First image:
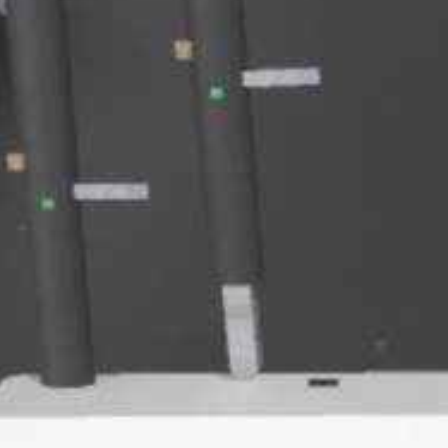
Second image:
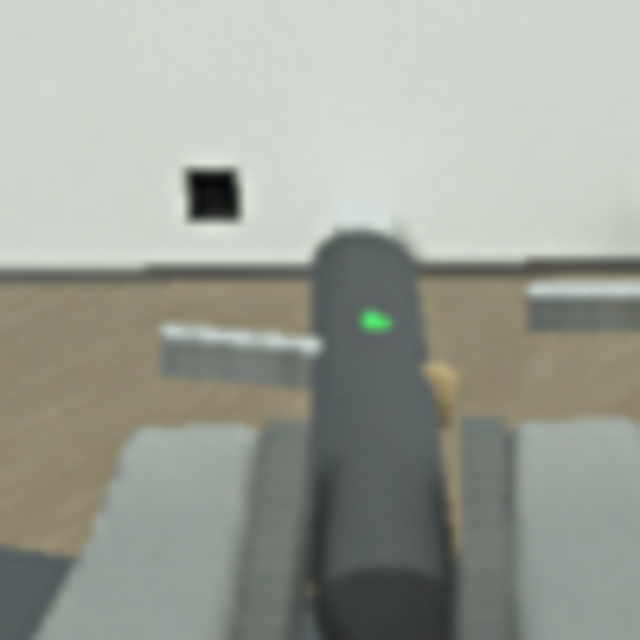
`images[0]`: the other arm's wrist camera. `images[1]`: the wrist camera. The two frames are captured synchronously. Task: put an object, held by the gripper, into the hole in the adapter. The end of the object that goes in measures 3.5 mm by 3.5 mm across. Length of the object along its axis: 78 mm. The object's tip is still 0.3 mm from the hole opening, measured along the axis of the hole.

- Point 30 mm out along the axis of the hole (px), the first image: (321, 143)
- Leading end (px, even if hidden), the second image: (359, 220)
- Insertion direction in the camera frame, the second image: [0.00, -0.36, 0.93]
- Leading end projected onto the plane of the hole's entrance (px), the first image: (247, 379)
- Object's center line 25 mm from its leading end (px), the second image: (366, 315)
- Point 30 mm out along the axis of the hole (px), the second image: (176, 347)

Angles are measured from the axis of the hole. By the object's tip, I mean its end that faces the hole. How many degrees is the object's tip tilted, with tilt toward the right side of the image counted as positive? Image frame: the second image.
-1.9°

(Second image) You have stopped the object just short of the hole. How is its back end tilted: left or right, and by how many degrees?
Right, 1.9°

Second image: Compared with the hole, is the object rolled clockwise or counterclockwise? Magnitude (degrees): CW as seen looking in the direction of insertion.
Unclear from this view: probably between 30.0 deg clockwise and 1.0 deg counterclockwise. I'd look again from closer, or from another side.
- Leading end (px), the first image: (247, 377)

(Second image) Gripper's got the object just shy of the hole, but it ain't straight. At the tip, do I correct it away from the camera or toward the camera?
Toward

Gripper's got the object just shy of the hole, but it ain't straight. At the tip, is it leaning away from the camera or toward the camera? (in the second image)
Away
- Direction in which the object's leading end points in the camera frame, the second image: [-0.05, -0.28, 0.96]

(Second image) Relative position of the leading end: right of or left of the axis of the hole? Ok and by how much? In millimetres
10.3 mm right

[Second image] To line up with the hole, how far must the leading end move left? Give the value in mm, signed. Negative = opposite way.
10.3

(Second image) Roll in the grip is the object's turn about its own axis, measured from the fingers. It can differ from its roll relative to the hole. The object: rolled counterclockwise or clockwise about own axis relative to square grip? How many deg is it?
Hard to tell from this view: somewhere between 25.0 deg clockwise and 6.0 deg counterclockwise. A closer look or another angle would help.
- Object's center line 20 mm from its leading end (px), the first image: (233, 225)
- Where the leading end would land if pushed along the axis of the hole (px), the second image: (359, 219)
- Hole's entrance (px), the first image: (323, 382)
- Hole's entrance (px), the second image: (213, 195)

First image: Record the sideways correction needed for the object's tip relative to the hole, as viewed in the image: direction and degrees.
Left, 3.1°

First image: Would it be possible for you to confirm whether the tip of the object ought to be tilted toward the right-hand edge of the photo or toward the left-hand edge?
It ought to be tilted toward the left-hand edge.
